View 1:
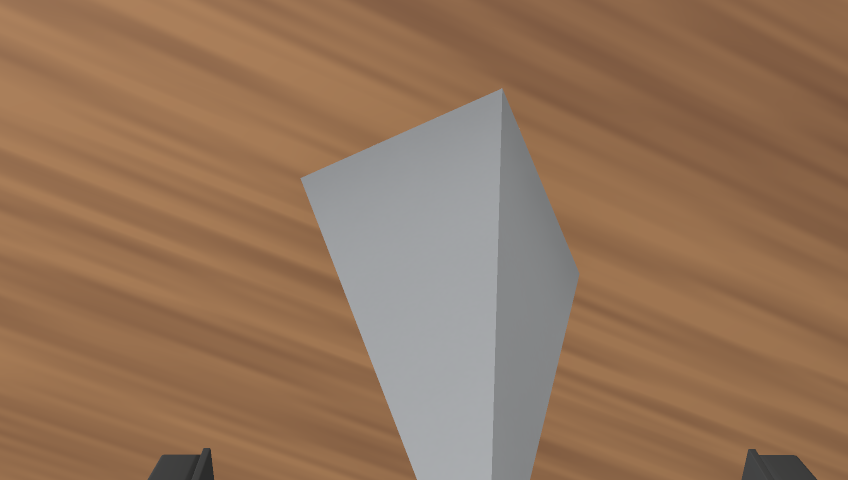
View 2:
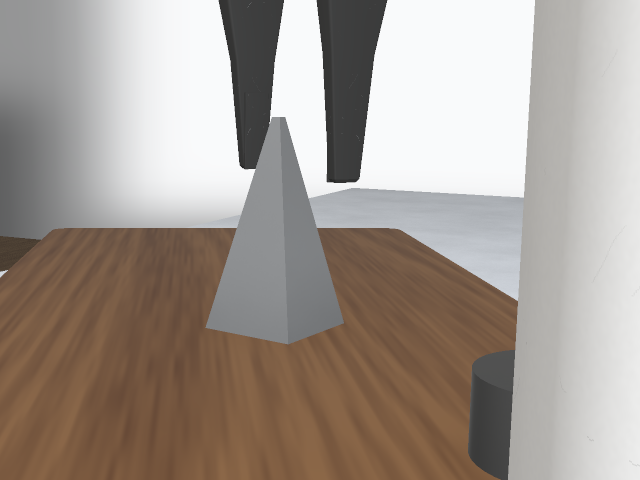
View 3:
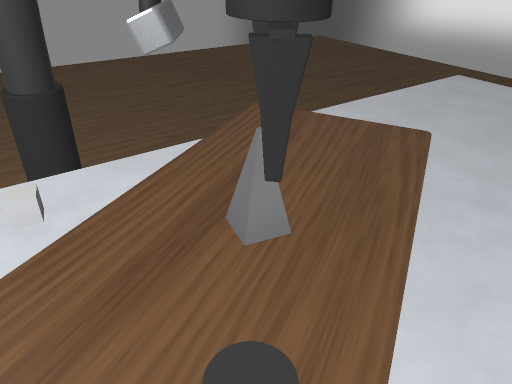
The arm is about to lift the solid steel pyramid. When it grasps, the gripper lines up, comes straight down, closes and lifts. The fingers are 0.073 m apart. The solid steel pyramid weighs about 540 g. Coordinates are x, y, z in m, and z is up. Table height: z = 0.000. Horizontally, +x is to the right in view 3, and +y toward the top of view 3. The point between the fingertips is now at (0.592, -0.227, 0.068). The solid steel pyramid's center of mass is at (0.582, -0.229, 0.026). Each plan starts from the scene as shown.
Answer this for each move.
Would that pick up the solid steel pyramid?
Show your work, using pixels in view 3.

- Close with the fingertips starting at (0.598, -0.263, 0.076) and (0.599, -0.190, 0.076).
Open fingertips: (281, 168) and (278, 130)
Their height above the table: 0.076 m
Way in: clear.
Between the pads: nothing. They close 0.003 m to the side of it.
Answer: No

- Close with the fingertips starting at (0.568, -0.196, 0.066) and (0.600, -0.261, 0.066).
Open fingertips: (242, 142) and (283, 178)
Their height above the table: 0.066 m
Way in: clear.
The fingers overlap it by 0.027 m from their tips.
Width at the pads: 0.015 m
Once gripped, the pads press on it about 10° from head-on.
Weight: about 540 g
Center of mass: (258, 201), 0.002 m horizontally from the middle of where it's gripped
The pads can hold that.
Answer: Yes

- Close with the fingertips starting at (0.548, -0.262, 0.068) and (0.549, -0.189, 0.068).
Open fingertips: (214, 175) and (222, 137)
Their height above the table: 0.068 m
Way in: clear.
Between the pads: nothing. They close 0.018 m to the side of it.
Answer: No
